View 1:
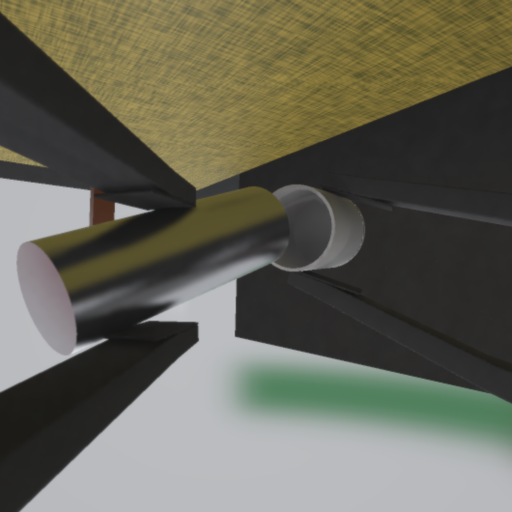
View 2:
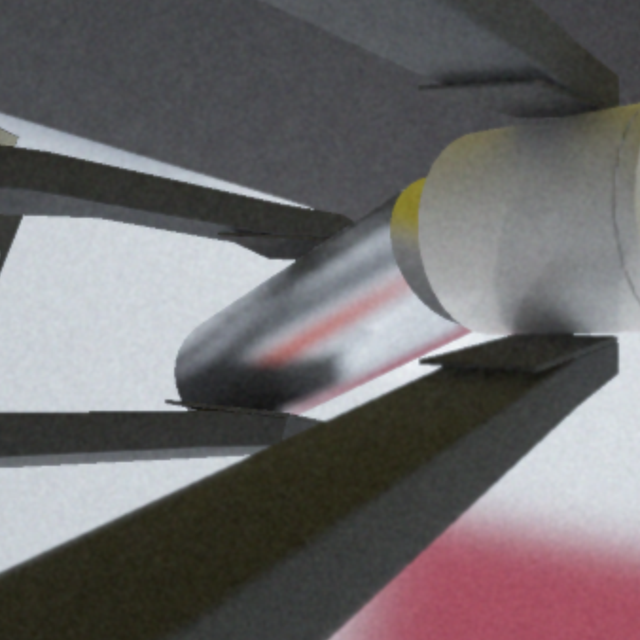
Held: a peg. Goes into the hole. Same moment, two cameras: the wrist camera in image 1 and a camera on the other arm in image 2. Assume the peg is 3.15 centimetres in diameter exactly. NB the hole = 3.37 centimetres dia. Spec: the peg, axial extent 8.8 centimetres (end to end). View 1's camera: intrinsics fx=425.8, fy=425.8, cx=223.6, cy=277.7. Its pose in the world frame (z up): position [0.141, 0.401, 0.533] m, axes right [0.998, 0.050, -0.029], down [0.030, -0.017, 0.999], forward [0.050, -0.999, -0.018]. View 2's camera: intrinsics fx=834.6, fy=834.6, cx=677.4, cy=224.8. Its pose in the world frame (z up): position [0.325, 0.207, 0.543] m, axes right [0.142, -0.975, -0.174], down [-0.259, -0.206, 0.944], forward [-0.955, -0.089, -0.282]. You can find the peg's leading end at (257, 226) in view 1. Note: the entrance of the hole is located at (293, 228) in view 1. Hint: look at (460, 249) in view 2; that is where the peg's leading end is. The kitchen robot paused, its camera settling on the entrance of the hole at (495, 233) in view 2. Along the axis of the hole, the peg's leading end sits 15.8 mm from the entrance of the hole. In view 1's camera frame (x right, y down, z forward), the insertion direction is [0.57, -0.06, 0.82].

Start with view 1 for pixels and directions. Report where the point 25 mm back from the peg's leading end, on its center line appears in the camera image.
(213, 241)

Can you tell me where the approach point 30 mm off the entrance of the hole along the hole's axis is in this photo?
(256, 225)

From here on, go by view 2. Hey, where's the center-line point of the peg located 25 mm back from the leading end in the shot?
(386, 291)

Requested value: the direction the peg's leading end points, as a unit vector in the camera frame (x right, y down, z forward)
[0.76, -0.37, -0.53]

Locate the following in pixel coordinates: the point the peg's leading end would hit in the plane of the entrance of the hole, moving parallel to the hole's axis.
(524, 243)

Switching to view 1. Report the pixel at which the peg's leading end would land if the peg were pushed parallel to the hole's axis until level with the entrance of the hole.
(275, 227)

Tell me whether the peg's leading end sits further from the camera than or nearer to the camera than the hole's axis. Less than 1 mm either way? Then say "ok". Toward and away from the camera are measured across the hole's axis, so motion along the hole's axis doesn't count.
Further

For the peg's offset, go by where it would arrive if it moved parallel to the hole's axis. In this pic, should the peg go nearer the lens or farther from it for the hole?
Nearer

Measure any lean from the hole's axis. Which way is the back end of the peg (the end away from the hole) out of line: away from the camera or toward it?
Away from the camera

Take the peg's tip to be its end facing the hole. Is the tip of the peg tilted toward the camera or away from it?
toward

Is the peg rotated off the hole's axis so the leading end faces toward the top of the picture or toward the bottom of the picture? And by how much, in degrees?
16° up

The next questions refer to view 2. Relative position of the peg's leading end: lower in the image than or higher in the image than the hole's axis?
Lower

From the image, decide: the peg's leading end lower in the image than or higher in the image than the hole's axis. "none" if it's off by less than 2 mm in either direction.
Lower
